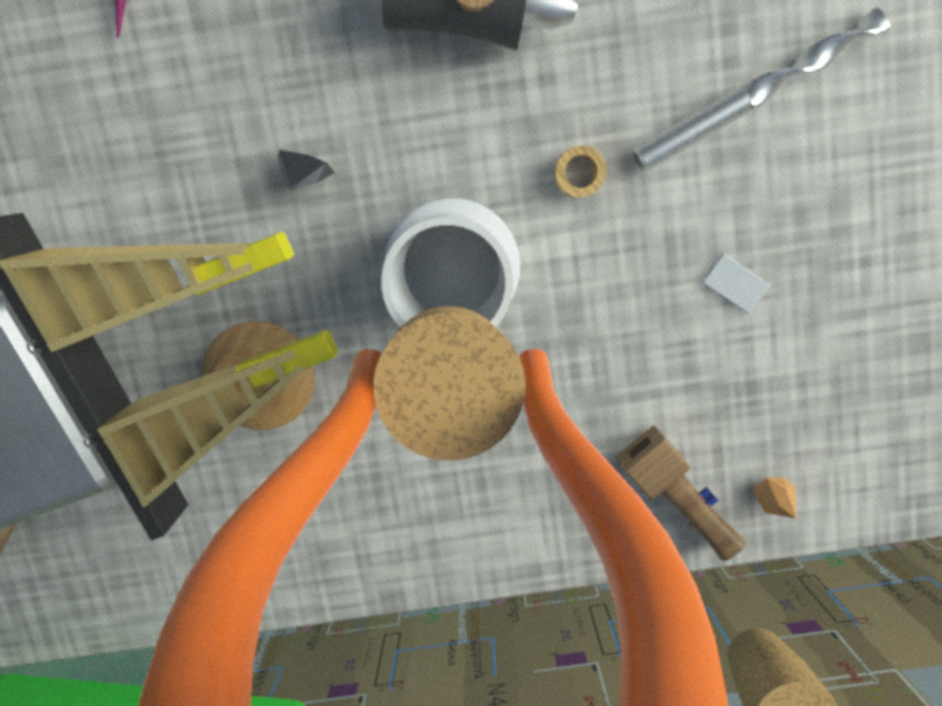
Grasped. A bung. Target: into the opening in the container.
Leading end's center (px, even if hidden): (446, 354)
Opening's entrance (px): (447, 283)
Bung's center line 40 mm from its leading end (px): (449, 384)
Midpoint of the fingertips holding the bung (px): (451, 360)
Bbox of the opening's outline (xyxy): [389, 224, 505, 340]
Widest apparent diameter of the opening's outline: 116 px
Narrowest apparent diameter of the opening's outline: 114 px
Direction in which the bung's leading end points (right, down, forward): [-0.05, -0.18, 0.98]
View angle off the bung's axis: 11°
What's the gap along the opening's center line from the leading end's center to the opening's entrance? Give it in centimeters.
Unclear when looking along the axis: roughly 0.00 to 1.20 cm. A side view would help.
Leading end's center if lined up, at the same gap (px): (447, 283)
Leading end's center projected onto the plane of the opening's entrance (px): (446, 353)
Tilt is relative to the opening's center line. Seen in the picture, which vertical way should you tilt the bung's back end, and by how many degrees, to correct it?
Down, 2°
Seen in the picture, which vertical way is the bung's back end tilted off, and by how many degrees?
Up, 2°
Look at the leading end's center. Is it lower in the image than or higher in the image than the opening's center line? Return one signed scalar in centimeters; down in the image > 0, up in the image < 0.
2.09
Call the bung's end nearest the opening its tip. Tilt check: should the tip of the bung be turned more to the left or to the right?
right
